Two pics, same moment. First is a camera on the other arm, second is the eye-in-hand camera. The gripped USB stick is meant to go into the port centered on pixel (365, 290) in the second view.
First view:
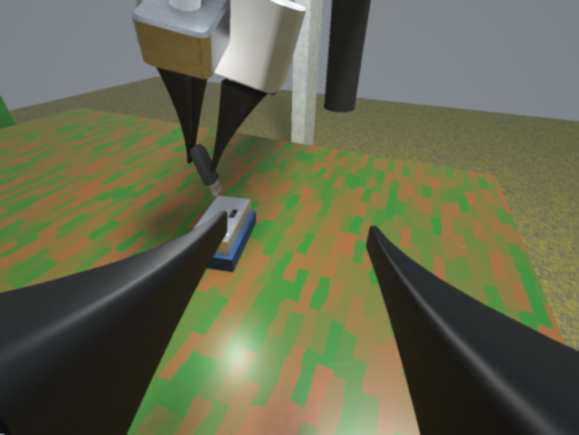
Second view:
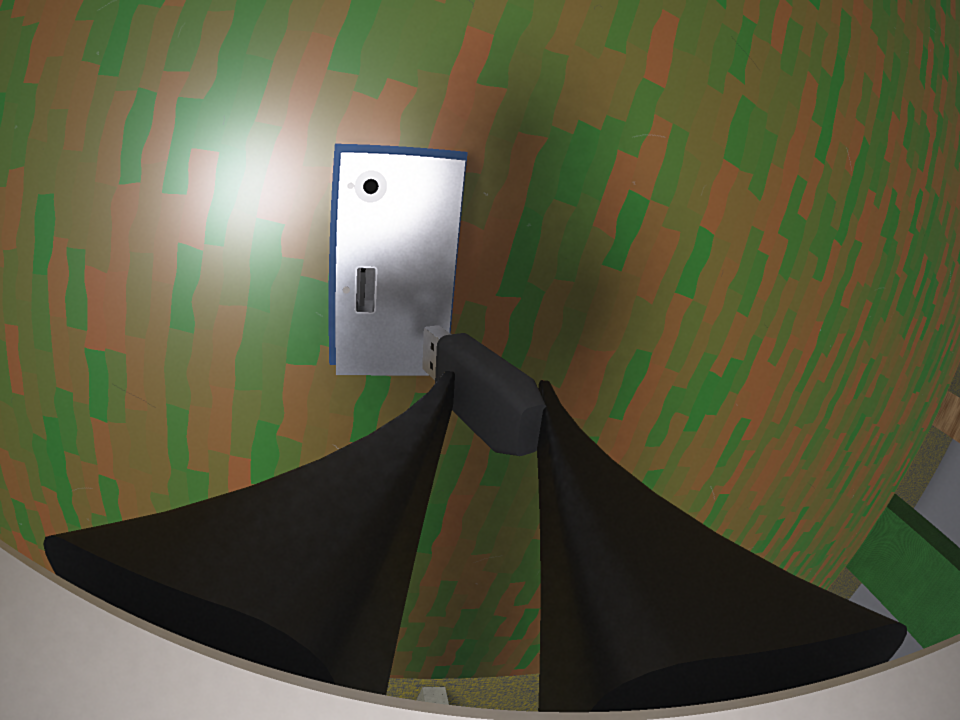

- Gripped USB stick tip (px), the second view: (430, 347)
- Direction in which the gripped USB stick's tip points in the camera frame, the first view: [0.29, 0.82, 0.49]

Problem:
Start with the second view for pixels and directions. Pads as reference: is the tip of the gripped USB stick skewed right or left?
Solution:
Left

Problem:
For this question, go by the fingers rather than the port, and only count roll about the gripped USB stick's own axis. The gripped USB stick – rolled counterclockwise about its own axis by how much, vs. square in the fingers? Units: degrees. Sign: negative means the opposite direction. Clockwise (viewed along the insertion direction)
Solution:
-0.5

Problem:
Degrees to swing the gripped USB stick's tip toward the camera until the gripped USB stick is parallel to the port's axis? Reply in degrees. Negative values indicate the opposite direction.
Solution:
-4.2

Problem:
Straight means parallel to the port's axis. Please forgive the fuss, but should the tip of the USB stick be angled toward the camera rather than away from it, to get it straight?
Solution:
No
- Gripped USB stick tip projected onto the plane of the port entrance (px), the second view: (425, 331)
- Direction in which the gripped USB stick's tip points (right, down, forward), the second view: [-0.51, -0.38, 0.77]
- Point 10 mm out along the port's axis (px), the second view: (365, 299)

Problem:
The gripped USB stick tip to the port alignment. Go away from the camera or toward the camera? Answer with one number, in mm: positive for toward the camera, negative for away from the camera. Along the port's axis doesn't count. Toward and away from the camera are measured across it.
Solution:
15.3

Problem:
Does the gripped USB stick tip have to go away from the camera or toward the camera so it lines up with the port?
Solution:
Toward

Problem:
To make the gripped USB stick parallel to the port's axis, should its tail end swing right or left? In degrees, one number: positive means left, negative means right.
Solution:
17.7
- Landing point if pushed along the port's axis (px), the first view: (219, 204)
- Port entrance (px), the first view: (233, 213)
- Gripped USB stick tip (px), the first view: (217, 192)
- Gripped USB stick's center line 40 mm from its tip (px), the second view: (516, 418)
